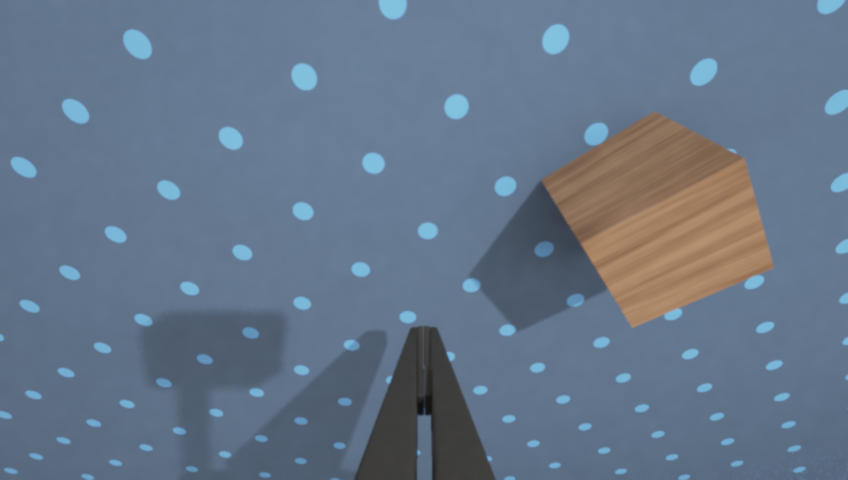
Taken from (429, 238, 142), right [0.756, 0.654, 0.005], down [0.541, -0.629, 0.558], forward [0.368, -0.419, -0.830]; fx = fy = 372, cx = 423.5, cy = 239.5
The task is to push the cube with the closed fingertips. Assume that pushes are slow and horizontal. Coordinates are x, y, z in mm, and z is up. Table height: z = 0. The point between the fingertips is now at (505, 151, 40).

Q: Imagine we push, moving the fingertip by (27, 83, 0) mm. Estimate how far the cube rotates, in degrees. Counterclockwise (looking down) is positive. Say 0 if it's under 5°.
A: -20

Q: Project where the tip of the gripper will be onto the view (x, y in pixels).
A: (649, 241)
